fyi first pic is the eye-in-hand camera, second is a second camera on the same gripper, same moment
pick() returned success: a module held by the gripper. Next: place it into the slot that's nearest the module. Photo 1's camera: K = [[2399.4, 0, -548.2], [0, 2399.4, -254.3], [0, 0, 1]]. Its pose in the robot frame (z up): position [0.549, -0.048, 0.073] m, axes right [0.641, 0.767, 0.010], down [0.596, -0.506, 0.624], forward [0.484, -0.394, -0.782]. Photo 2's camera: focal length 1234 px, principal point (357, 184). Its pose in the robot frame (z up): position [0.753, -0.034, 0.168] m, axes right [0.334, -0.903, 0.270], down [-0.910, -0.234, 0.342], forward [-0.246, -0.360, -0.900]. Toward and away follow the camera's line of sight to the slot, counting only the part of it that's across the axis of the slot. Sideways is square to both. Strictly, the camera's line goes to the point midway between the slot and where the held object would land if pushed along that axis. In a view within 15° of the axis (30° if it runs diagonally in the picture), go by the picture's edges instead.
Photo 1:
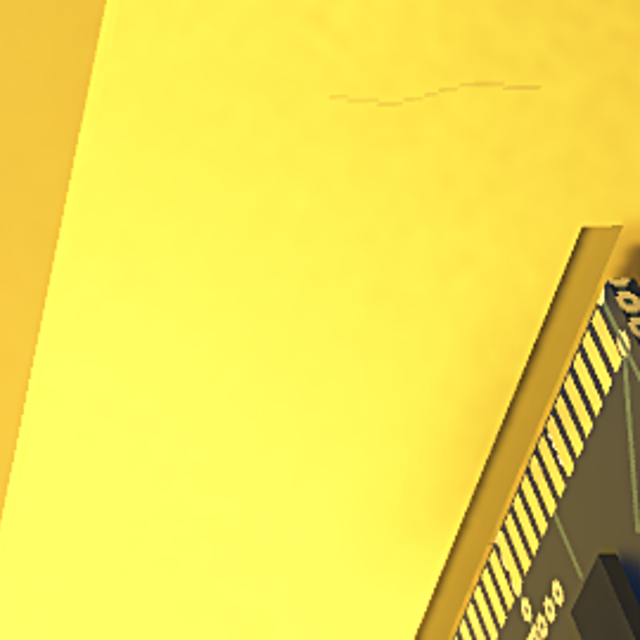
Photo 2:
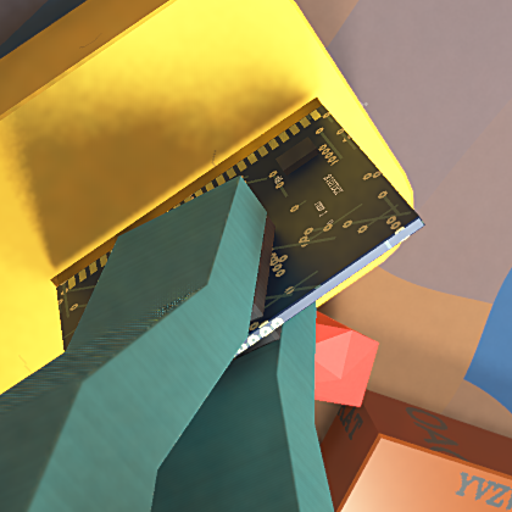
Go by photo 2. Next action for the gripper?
It's lined up and straight, so push it straight in.
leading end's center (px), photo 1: (507, 535)
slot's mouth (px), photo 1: (492, 490)
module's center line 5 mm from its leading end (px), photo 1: (536, 606)
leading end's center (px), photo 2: (192, 198)
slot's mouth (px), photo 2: (188, 193)
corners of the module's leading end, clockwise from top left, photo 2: (59, 285), (319, 106), (324, 113), (65, 292)
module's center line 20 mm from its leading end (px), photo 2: (213, 248)
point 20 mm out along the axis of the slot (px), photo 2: (208, 241)
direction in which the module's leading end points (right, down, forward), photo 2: [-0.27, -0.34, 0.90]
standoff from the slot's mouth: 3 mm
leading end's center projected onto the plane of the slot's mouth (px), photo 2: (189, 192)
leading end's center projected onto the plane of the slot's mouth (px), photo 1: (491, 493)
